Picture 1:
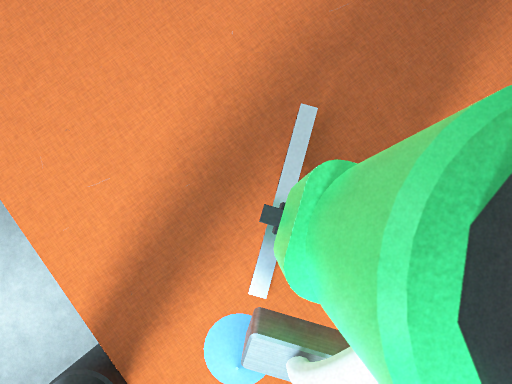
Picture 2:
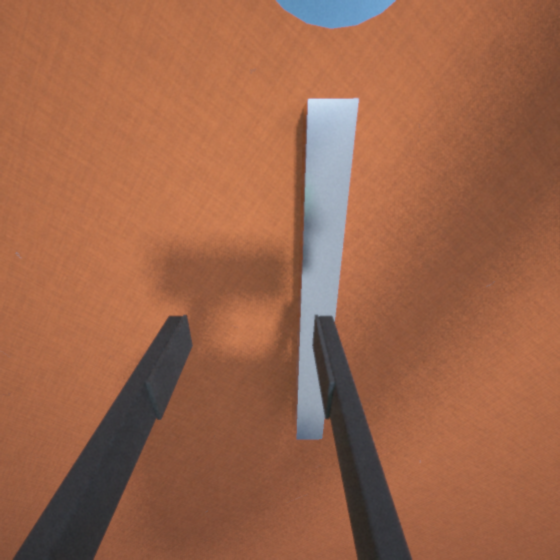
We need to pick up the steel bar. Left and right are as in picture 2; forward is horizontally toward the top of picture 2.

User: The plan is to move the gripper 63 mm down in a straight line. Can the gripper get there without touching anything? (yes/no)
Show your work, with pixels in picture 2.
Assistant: Path of the gripper's tip: [251, 330] to [260, 265]
Height above the table: 56 mm to -7 mm
After 37 mm, a finger hits the steel bar at [307, 273].
Answer: no
